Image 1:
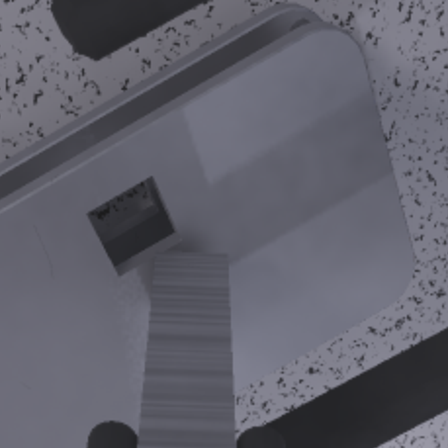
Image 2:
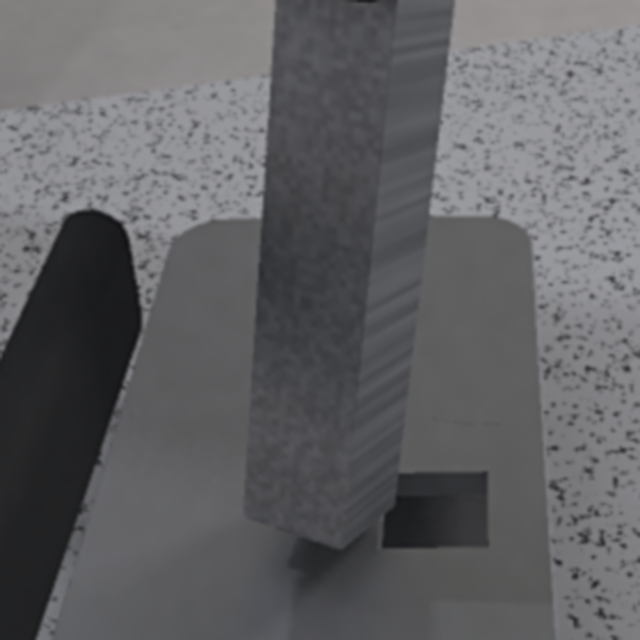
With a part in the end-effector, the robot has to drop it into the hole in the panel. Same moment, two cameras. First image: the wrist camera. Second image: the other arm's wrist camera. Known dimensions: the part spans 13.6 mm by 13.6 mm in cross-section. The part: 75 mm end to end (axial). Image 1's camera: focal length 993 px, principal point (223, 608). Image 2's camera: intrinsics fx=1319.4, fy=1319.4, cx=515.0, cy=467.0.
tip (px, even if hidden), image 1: (191, 285)
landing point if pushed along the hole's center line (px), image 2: (323, 536)
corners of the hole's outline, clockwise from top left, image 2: (382, 473), (487, 471), (488, 547), (377, 549)
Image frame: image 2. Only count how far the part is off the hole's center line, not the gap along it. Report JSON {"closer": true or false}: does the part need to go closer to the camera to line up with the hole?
{"closer": false}
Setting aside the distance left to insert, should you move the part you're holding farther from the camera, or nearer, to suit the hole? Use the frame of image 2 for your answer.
Farther
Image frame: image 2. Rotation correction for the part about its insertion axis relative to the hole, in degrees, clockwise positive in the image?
-25
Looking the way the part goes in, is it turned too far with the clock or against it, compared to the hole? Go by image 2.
With it
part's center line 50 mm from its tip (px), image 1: (187, 419)
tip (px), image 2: (320, 514)
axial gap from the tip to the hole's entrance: 3.8 mm
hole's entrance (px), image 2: (434, 509)
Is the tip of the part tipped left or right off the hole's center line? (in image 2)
left
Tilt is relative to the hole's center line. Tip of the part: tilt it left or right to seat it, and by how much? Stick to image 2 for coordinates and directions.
Right by 11°
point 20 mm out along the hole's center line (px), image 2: (427, 388)
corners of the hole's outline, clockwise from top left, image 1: (86, 213), (152, 175), (182, 240), (119, 277)
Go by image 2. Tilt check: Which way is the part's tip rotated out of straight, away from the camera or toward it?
The tip is rotated 16° toward the camera.
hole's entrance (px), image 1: (135, 227)
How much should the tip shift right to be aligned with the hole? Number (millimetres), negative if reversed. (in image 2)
14.3
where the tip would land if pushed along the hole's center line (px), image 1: (185, 277)
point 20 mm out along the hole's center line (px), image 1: (166, 272)
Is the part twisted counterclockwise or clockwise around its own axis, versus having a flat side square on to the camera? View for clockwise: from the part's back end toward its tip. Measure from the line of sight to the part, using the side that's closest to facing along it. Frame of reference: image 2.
clockwise
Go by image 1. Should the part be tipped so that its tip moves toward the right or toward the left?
Its tip should move toward the left.
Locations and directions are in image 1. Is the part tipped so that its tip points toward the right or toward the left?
Its tip points toward the right.
